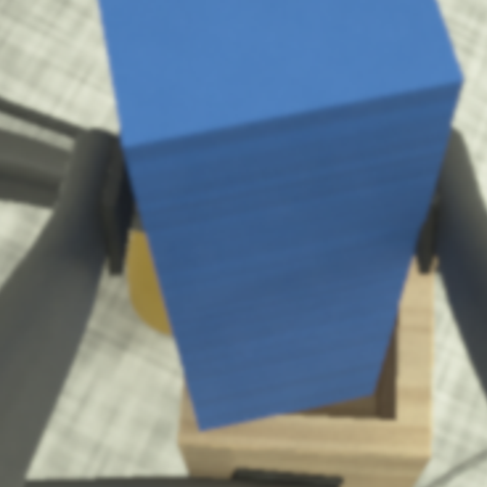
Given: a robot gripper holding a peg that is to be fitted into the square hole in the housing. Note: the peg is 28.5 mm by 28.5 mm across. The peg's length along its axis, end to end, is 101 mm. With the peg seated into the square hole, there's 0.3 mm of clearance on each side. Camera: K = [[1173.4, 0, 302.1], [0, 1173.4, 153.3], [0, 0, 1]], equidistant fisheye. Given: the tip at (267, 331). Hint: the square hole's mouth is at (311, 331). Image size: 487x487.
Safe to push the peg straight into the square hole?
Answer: No. Turn the peg 16 deg clockwise, as seen from its back end. Move the peg 7.2 mm right and 0.7 mm to the far side. Then slide it straight in.
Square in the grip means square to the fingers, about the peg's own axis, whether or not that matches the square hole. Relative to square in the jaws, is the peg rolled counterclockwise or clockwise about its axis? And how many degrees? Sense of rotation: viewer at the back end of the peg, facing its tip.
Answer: 12 deg counterclockwise
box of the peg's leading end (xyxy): [165, 235, 372, 432]
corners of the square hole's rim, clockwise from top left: (229, 244), (400, 254), (396, 420), (216, 410)
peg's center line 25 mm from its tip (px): (265, 278)
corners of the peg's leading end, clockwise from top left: (165, 270), (330, 235), (372, 394), (199, 432)
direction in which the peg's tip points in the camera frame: [-0.02, 0.45, 0.90]
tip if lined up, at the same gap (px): (311, 329)
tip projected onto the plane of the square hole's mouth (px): (267, 333)
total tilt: 0 deg
